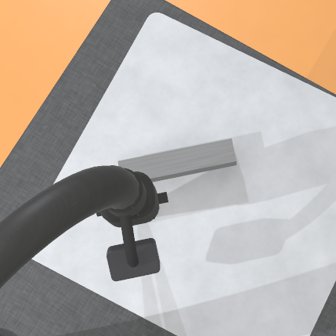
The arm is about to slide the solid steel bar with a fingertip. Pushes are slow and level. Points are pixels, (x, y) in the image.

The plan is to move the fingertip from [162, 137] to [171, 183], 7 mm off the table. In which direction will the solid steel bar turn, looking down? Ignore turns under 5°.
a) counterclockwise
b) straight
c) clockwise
a
